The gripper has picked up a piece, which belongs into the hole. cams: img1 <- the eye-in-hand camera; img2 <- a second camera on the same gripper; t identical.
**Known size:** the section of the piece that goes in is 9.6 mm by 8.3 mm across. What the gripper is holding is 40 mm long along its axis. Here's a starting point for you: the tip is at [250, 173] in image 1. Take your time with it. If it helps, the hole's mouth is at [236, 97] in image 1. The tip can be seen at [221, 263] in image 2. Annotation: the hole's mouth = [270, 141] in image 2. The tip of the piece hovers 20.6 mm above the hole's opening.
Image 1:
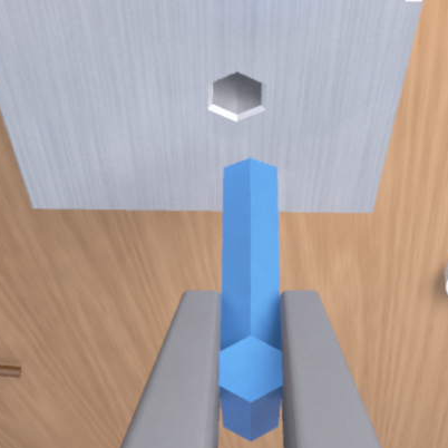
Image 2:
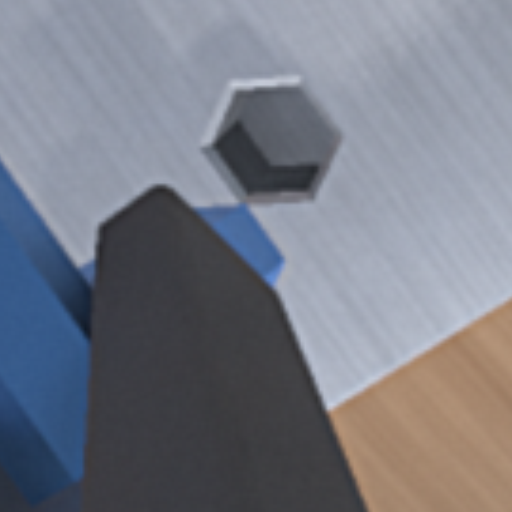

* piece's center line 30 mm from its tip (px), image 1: [250, 349]
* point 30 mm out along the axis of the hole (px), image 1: [235, 237]
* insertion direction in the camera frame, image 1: [0.00, -0.86, 0.51]
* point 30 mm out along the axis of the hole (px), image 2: [184, 234]
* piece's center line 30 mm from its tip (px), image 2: [82, 363]
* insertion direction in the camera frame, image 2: [0.26, -0.29, 0.92]
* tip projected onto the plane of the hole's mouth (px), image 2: [275, 196]
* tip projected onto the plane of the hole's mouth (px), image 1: [250, 80]
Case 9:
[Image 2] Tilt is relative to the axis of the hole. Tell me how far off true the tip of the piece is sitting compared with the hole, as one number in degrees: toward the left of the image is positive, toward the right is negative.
-3°
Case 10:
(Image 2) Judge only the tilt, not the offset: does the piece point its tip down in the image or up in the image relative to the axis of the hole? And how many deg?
down, 4 degrees
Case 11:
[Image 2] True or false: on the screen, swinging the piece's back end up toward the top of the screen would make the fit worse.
True
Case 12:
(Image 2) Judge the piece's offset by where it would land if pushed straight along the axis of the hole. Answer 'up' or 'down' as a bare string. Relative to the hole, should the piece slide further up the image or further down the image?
up
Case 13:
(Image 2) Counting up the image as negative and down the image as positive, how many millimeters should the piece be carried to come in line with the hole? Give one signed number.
-4.4 mm
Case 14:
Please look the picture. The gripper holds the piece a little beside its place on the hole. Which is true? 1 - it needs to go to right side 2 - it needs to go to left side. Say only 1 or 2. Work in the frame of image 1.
2
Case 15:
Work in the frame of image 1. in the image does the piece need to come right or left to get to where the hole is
left
